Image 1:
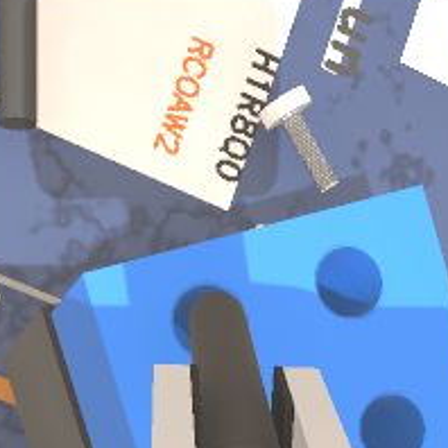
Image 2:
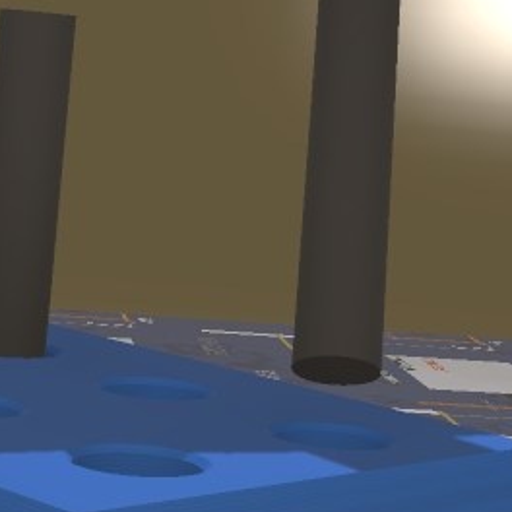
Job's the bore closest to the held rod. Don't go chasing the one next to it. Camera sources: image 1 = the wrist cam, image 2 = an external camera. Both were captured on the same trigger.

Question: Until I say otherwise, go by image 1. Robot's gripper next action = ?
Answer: Swing the held rod's back end 13 degrees right and 24 degrees toward the top of the picture, pivoting on its tip. Shift the held rod 1.3 mm toward the top of the picture. Then guide it straight in.
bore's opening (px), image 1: x=209, y=320
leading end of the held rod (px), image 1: x=217, y=320
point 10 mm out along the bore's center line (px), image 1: x=225, y=310
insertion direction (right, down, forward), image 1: [-0.26, 0.01, 0.97]
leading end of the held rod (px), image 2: x=336, y=370
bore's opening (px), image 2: x=331, y=435
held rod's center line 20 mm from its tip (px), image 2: x=346, y=210
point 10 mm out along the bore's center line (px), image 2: x=339, y=348
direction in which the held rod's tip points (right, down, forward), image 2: [-0.06, 0.89, -0.46]
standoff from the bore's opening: 7.1 mm
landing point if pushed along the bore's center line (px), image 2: x=330, y=432
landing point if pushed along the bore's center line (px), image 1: x=206, y=327
